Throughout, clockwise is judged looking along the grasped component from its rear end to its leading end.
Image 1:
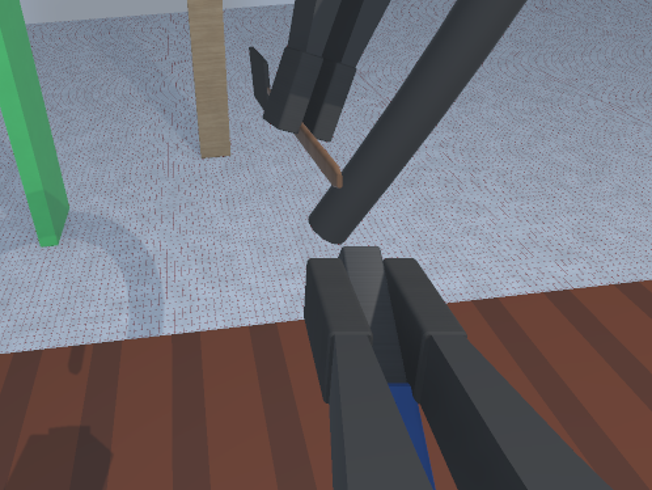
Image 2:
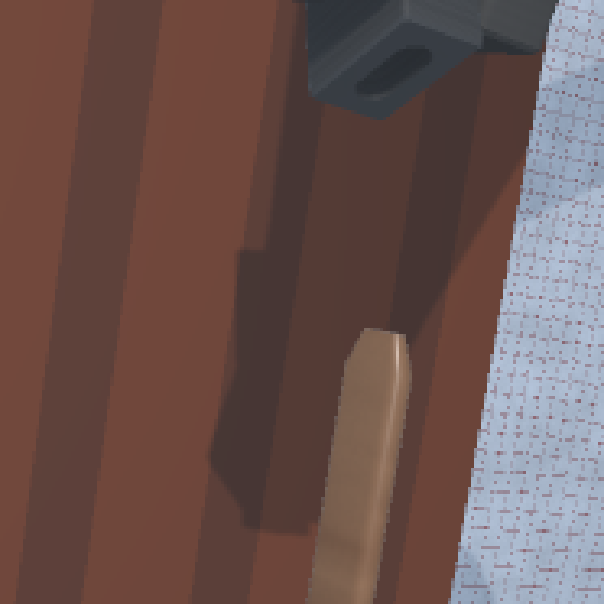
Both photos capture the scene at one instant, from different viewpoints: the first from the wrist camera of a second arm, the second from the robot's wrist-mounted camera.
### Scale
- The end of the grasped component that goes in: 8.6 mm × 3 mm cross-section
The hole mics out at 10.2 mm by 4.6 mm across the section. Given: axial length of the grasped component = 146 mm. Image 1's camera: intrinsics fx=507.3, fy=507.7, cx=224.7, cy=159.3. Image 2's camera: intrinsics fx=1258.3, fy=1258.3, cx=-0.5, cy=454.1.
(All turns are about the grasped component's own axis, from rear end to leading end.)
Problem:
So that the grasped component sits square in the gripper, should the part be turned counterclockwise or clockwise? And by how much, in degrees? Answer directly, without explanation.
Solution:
26° counterclockwise
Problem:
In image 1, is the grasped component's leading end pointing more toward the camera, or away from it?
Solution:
Toward
